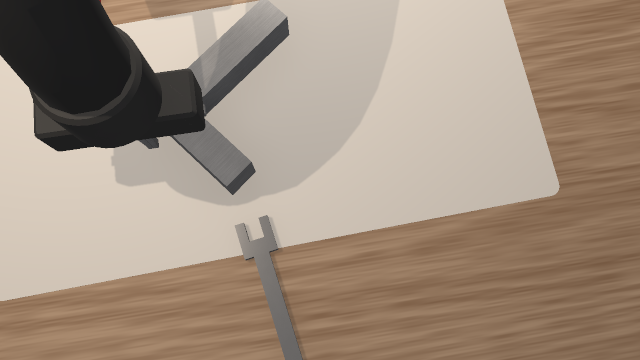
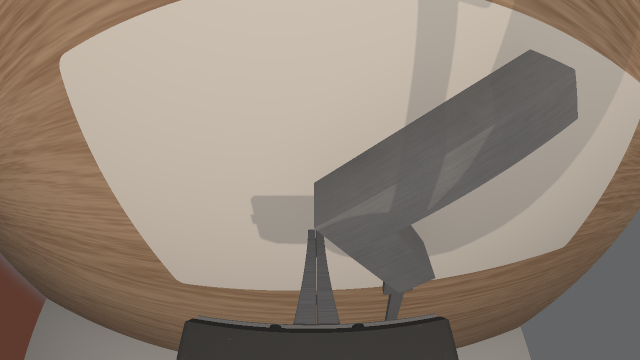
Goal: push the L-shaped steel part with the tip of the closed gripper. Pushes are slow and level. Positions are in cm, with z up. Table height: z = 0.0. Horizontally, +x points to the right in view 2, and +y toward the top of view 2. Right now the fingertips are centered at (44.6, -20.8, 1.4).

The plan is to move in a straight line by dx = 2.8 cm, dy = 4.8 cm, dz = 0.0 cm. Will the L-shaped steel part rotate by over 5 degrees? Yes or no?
Yes
